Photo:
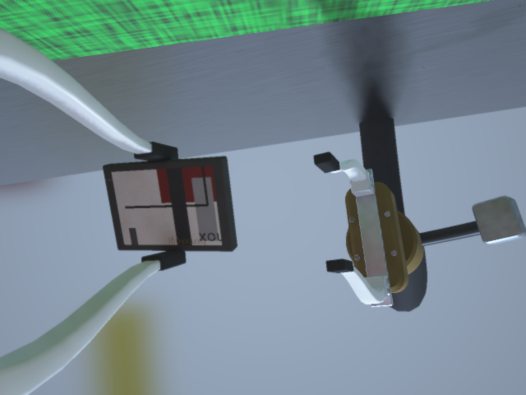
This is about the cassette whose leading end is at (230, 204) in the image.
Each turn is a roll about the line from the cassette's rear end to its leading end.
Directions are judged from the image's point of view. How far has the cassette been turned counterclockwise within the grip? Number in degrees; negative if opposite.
13.8
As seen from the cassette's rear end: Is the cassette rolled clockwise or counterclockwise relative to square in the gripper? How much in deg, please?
Clockwise, 13.8°
